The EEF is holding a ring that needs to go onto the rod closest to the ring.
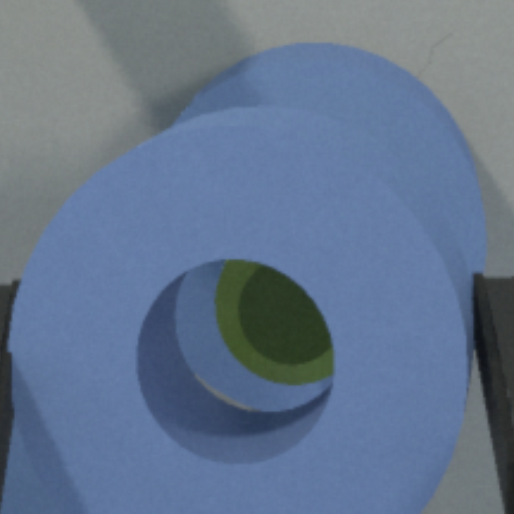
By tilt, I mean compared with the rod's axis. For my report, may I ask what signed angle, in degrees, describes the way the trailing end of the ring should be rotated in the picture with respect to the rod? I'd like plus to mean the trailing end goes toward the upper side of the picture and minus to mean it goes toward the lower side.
-2°

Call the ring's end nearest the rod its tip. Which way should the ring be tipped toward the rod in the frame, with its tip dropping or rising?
rising

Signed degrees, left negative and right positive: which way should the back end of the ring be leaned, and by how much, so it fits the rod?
+3°

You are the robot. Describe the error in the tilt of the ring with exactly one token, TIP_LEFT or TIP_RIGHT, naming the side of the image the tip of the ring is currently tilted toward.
TIP_RIGHT

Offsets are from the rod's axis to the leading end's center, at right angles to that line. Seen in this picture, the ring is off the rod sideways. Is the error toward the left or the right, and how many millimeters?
Toward the left, 1.6 mm

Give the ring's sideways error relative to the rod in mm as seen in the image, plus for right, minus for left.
-1.6 mm
